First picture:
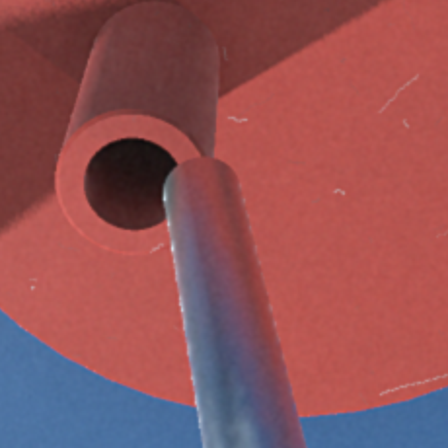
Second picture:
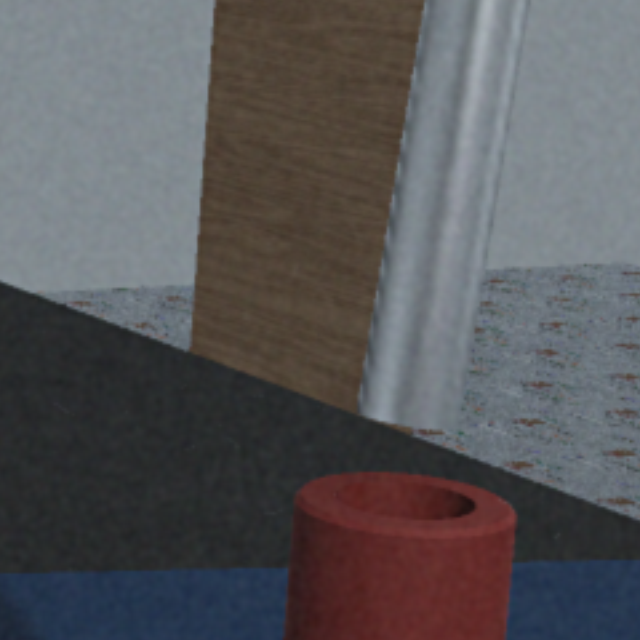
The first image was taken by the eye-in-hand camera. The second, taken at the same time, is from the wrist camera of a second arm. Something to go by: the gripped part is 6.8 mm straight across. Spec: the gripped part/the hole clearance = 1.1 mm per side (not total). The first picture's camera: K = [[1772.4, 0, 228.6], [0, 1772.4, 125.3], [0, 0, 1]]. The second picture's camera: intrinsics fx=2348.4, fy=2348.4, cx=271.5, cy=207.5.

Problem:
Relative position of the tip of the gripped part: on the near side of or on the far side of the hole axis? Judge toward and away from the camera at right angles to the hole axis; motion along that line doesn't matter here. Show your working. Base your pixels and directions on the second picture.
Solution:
The second picture: tip at (407, 420), hole at (405, 499)
The first picture: tip at (202, 192), hole at (133, 184)
Let g be the gap along the axis, d the offset away from the second picture's camera, and s the offset to the right in the second picture
s ≈ -0.3 mm
In the second picture it looks 5.1 mm out along the axis: 0.97 g + 0.26 d = 5.1
In the first picture it looks 6.0 mm across the axis (right is positive): 0.97 d + 0.25 s = 6.0
Solving: g = 3.6 mm, d = 6.3 mm
Answer: Far side
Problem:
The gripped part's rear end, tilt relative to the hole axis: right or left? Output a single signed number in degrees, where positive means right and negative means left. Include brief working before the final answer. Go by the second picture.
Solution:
Tip at (407, 420)
20 mm back along its center line: (458, 118)
If it were straight, that would be at (433, 116)
The difference has a component of 25.3 px right
At about 15.52 px/mm, that's 25.3 / 15.52 = 1.6 mm
Its rear end leans asin(1.6 / 20) = 5° that way, so its tip points left
Answer: 5
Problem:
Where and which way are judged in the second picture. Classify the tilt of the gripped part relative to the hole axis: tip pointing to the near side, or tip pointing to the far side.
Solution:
Near side
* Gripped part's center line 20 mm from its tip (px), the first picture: (225, 305)
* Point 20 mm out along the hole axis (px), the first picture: (116, 277)
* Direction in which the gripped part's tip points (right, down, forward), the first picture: [-0.10, -0.40, 0.91]
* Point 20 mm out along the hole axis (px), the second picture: (432, 185)
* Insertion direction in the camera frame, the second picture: [-0.07, 0.99, 0.14]
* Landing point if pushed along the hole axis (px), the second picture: (402, 474)
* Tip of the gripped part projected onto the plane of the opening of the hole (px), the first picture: (203, 177)
